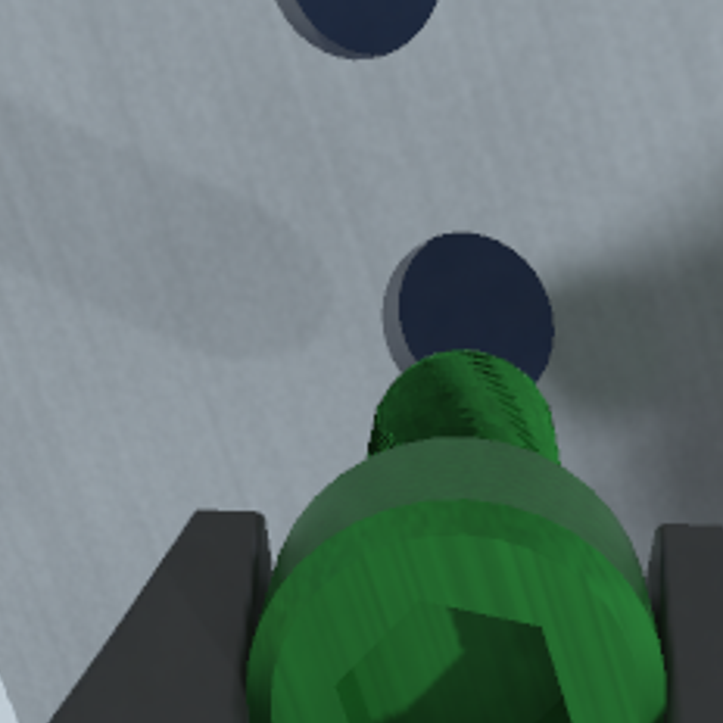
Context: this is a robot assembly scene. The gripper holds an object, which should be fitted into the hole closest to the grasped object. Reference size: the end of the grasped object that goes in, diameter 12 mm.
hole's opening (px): (467, 324)
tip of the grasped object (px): (463, 437)
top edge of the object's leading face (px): (461, 348)
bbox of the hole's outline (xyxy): [382, 233, 553, 412]
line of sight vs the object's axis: 15.4°
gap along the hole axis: 12.9 mm
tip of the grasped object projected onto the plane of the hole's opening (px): (524, 388)
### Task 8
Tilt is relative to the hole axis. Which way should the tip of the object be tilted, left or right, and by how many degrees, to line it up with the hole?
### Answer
Right, 18.6 degrees
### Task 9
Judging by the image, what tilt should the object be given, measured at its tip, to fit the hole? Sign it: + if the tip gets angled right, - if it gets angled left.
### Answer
18.6°
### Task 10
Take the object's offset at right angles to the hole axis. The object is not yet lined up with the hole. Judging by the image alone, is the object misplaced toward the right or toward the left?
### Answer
Toward the right
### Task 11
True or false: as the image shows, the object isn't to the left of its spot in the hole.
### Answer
True
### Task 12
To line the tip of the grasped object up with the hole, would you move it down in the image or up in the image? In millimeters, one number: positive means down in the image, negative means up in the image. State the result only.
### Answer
-4.3
